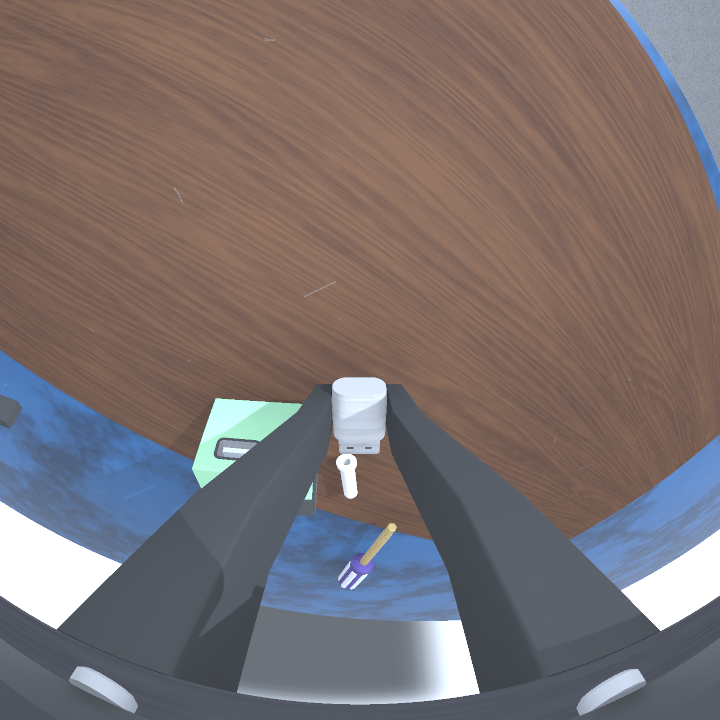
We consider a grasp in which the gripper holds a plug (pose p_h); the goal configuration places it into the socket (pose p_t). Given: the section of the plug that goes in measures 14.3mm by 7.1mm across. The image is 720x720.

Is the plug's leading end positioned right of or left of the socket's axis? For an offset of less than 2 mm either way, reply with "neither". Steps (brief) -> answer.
Tip at (359, 447), socket at (237, 449)
Gap along the axis ≈ 3.8 mm
Pushed straight in, it lands at (358, 453)
Its miss has a component of 121.7 px right
Scale that way ≈ 2.73 px/mm
Offset = 121.7 / 2.73 = 44.6 mm
Answer: Right
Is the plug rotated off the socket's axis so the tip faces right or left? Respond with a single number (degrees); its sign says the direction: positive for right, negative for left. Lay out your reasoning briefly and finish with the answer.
Tip at (359, 447)
20 mm back along its center line: (359, 404)
If it were straight, that would be at (364, 409)
The difference has a component of 4.3 px left
At about 3.06 px/mm, that's 4.3 / 3.06 = 1.4 mm
Its tail end leans asin(1.4 / 20) = 4° that way, so its tip points right
Answer: +4
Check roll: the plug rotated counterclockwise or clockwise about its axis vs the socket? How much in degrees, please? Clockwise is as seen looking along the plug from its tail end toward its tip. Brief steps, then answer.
Across its tip, its midline runs from (339, 446) to (379, 446)
Matched to the socket, that would run from (339, 447) to (379, 446)
So it's rolled about 2° clockwise
Answer: Clockwise, 2 deg
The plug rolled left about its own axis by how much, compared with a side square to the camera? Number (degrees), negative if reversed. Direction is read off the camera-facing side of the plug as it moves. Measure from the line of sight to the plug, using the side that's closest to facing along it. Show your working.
Across its tip, its midline runs from (339, 446) to (379, 446)
Square to the camera, that would run from (339, 446) to (379, 446)
So it's rolled about 0°
Answer: 0
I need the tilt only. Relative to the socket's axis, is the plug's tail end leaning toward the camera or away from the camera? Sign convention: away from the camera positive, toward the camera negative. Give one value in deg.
+6
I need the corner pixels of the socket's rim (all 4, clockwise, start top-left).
(220, 439), (258, 442), (255, 459), (215, 455)
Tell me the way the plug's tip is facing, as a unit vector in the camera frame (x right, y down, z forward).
[0.00, 0.84, 0.55]
